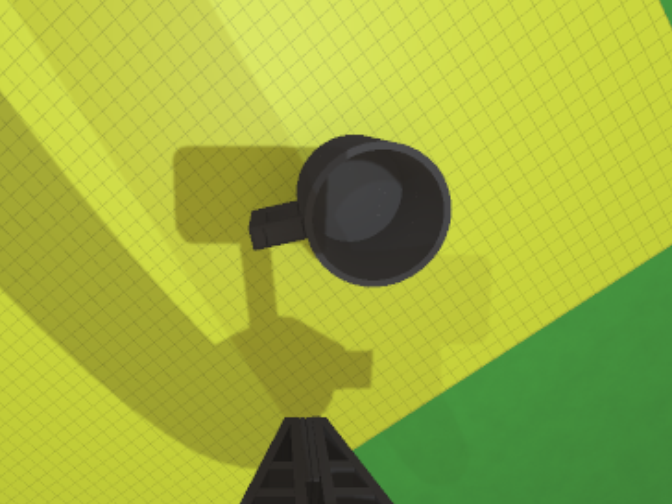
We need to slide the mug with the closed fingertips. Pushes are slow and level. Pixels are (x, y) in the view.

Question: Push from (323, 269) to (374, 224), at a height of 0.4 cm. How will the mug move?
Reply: It slides, and turns counterclockwise by about 45° (seen from above).
